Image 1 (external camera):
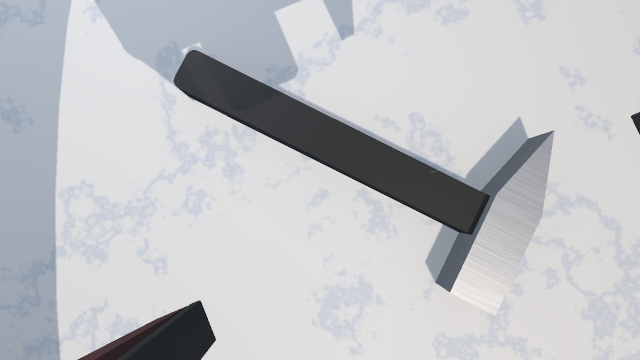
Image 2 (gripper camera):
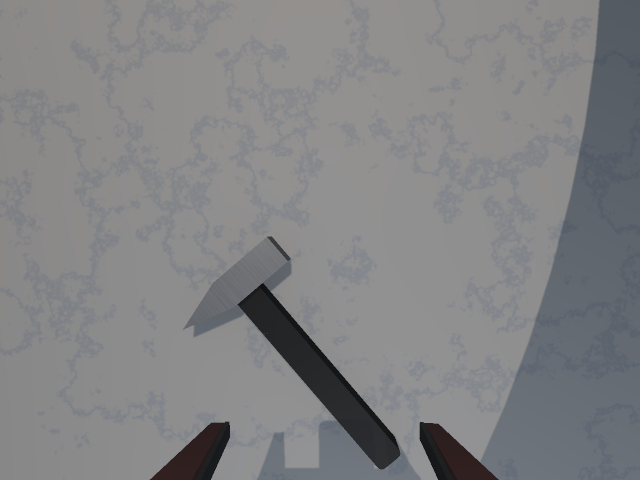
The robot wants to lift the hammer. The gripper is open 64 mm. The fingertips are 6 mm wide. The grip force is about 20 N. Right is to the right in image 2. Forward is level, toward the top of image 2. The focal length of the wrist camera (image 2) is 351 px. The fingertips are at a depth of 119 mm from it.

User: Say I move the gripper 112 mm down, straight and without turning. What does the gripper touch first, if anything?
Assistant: Nothing

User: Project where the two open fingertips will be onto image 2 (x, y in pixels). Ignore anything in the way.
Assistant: (275, 332) and (372, 333)

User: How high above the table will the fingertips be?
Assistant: 23 mm

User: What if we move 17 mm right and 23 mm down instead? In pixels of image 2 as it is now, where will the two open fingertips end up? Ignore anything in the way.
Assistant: (286, 396) and (446, 397)

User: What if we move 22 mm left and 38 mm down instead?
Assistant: (204, 381) and (347, 381)

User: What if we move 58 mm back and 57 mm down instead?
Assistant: (260, 477) and (387, 478)

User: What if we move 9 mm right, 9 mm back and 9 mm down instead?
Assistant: (260, 439) and (435, 440)
